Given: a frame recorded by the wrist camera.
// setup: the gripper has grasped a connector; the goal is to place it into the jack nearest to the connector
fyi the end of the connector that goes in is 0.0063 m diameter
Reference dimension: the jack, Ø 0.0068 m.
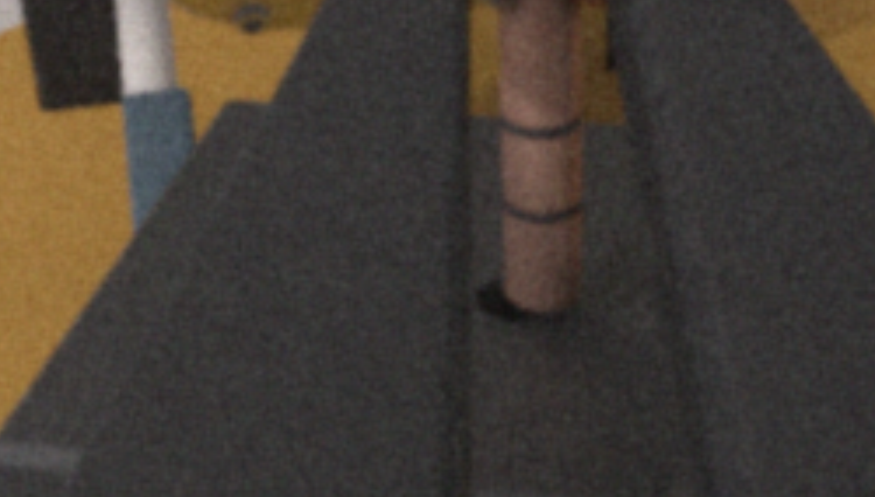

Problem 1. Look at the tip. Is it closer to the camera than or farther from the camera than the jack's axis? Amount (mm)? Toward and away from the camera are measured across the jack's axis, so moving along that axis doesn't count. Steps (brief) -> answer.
Tip at (544, 298), jack at (516, 299)
Gap along the axis ≈ 1.4 mm
Pushed straight in, it lands at (545, 313)
Its miss has a component of 14.7 px closer to the camera
Scale that way ≈ 6.66 px/mm
Offset = 14.7 / 6.66 = 2.2 mm
So: closer, 2.2 mm
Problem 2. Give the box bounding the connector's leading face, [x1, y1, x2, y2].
[518, 284, 571, 313]
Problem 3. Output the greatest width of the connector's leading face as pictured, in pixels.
54 px
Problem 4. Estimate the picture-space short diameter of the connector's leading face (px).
29 px
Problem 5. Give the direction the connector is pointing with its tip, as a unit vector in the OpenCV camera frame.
[0.02, 0.92, 0.39]
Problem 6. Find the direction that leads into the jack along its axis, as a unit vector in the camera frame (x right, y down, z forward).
[0.02, 0.92, 0.39]
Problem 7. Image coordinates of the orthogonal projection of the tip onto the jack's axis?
(515, 284)
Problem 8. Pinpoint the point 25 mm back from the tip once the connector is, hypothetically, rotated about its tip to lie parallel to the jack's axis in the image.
(539, 23)
